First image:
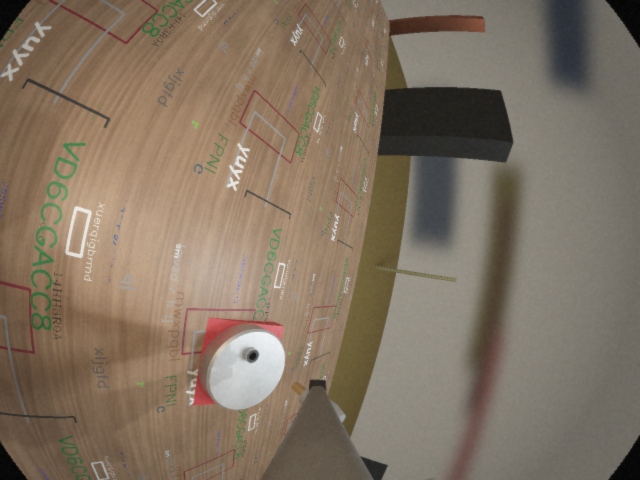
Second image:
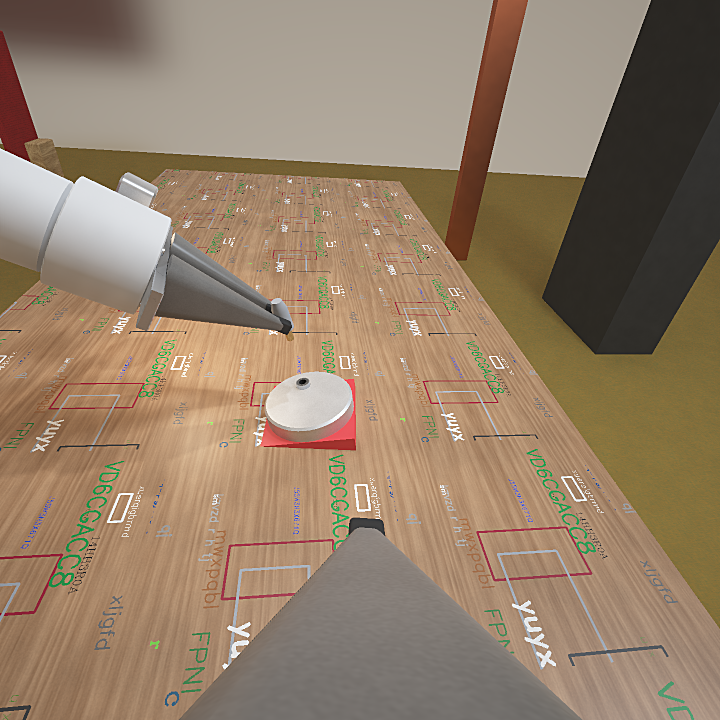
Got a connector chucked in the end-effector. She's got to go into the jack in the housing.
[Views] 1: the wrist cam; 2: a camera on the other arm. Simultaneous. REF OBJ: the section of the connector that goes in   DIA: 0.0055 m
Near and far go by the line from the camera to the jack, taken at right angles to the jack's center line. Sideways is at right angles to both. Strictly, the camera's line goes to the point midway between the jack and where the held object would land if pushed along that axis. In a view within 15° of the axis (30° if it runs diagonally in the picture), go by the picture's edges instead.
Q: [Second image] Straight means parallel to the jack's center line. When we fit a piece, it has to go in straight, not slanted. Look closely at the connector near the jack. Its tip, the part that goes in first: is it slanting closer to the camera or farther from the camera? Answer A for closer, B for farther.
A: B
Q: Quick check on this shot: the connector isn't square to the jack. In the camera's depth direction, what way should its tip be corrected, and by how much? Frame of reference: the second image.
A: Toward the camera, 5°
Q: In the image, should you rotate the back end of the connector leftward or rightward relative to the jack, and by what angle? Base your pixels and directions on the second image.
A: Rightward, 6°
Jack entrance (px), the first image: (252, 356)
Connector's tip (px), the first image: (294, 385)
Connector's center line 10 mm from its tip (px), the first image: (305, 394)
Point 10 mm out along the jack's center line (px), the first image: (261, 362)
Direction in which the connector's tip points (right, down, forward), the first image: [-0.68, -0.13, 0.72]
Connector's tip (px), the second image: (290, 339)
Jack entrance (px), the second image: (302, 381)
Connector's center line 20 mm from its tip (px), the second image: (282, 318)
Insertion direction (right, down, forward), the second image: [0.11, 0.80, 0.59]
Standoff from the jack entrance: 41.0 mm
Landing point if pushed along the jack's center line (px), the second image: (301, 382)
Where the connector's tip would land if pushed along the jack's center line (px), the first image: (251, 356)
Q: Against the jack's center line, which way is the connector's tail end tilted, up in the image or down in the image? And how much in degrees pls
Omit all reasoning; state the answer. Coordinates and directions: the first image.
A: 7 degrees down
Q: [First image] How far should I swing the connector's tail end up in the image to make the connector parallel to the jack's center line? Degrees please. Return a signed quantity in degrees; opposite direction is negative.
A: 7
